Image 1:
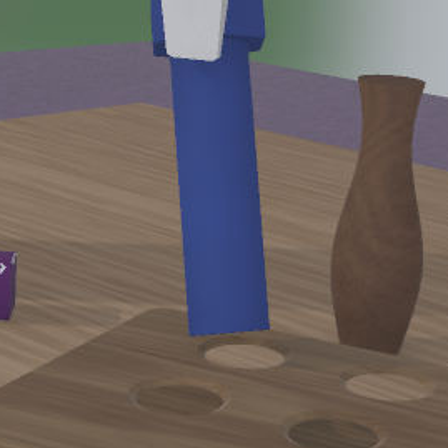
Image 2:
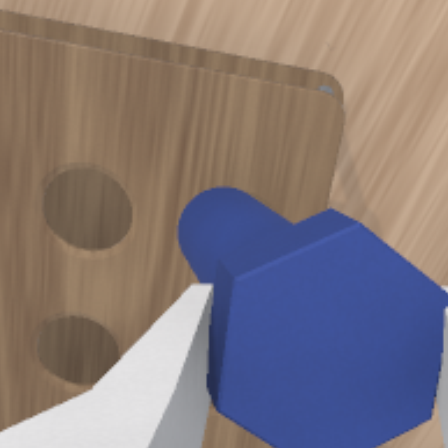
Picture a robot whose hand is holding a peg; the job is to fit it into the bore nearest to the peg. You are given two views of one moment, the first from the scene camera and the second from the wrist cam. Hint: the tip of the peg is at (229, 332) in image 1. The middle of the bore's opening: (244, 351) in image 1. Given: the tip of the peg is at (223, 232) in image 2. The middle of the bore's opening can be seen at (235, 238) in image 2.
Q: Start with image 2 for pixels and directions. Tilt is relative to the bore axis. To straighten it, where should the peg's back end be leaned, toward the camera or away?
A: It should be leaned away from the camera.
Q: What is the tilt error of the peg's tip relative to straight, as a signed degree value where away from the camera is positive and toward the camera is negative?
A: +17.2°
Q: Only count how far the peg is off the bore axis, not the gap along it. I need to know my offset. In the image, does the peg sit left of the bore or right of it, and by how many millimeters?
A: Left of it, 3.4 mm
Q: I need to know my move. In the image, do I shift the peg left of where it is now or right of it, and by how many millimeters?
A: Right of it, 3.4 mm
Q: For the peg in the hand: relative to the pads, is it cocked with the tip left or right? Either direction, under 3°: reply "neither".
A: left
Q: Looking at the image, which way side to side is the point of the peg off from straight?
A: Left
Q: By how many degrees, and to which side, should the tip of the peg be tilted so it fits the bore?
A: 12.3° to the right
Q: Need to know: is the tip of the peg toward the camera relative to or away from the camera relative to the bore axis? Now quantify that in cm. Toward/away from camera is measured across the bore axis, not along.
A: toward, 0.35 cm
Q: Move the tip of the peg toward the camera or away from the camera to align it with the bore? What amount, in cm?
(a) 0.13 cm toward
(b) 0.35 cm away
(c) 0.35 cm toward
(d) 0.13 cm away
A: b
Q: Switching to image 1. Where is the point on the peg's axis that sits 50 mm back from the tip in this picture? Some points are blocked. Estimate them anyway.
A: (217, 162)
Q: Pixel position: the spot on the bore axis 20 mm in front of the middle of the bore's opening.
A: (249, 286)
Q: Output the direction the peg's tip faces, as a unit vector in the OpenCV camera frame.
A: [0.09, 0.99, -0.14]
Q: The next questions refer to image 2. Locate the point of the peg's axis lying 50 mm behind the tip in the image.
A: (264, 275)
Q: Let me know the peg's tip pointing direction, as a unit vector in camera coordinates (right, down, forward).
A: [-0.28, -0.22, 0.94]
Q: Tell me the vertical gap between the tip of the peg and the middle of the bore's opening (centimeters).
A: 0.59 cm
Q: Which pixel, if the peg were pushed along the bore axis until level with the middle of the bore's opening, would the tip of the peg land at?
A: (225, 223)
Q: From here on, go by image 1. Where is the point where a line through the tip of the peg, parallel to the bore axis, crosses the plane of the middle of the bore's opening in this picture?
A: (228, 352)
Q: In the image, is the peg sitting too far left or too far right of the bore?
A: Left
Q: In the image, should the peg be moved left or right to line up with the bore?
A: Right
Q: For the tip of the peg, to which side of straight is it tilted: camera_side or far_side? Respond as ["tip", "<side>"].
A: ["tip", "camera_side"]
